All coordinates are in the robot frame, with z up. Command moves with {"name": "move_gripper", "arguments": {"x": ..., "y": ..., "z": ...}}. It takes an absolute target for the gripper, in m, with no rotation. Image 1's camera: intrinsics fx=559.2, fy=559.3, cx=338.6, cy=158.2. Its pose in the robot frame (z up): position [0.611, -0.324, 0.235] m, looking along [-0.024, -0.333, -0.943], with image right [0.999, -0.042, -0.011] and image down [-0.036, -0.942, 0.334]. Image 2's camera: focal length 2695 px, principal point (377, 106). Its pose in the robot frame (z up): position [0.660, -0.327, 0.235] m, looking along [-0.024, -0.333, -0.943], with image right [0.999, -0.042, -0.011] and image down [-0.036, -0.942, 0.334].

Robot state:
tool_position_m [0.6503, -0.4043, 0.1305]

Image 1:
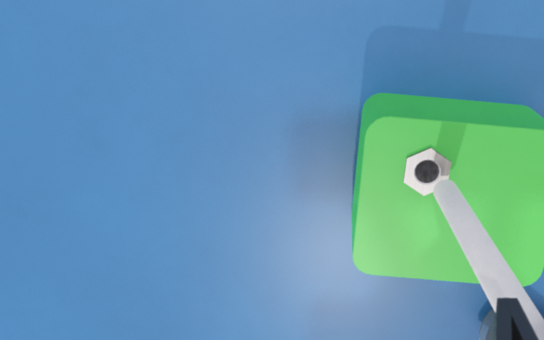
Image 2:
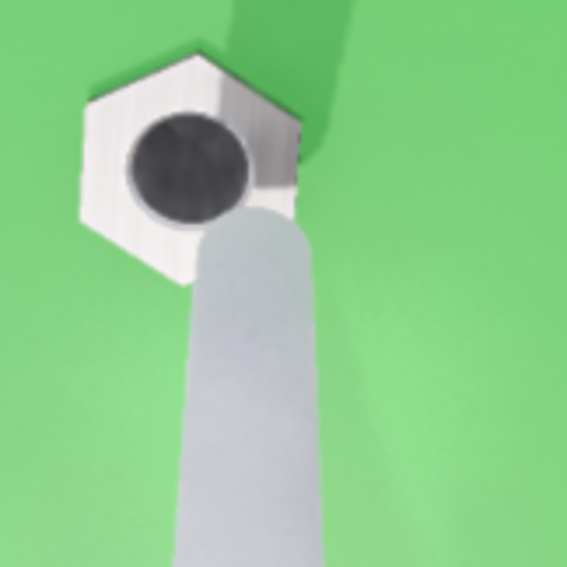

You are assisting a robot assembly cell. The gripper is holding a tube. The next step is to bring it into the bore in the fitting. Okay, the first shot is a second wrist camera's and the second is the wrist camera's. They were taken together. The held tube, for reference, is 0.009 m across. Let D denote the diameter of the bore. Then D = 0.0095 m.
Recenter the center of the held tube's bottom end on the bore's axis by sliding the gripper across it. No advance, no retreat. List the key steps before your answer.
Now at [0.6503, -0.4043, 0.1305]
Move by [-0.0054, 0.0039, 0.0000]
x: 0.6503 - 0.0054 = 0.6449
y: -0.4043 + 0.0039 = -0.4004
z: 0.1305 + 0.0000 = 0.1305
Answer: {"name": "move_gripper", "arguments": {"x": 0.6449, "y": -0.4004, "z": 0.1305}}
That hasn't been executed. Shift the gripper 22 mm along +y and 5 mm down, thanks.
{"name": "move_gripper", "arguments": {"x": 0.6503, "y": -0.3823, "z": 0.1255}}
